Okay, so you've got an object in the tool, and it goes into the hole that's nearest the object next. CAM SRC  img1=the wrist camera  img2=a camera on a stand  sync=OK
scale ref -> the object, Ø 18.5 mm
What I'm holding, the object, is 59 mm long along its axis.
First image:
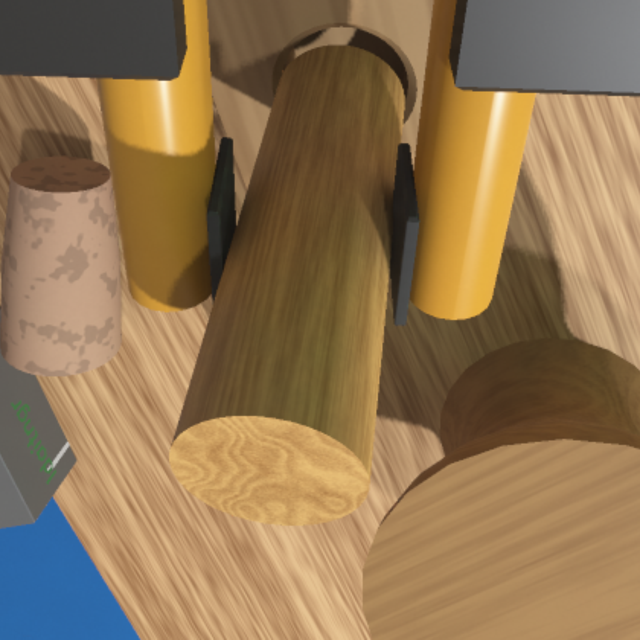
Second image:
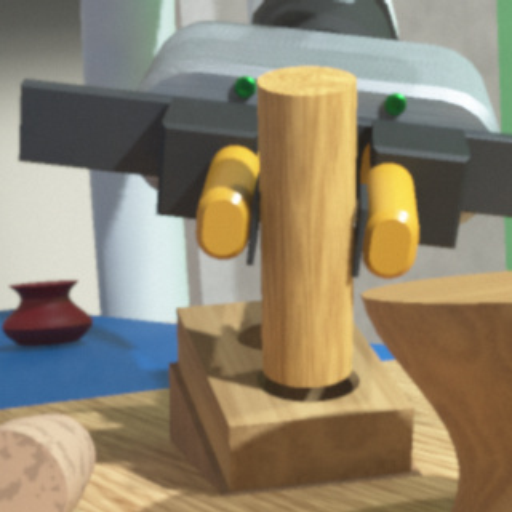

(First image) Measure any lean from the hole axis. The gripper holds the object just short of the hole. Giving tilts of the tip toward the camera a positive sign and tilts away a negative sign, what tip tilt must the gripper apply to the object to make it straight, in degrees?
-3°
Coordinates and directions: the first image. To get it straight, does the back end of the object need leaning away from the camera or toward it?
Toward the camera
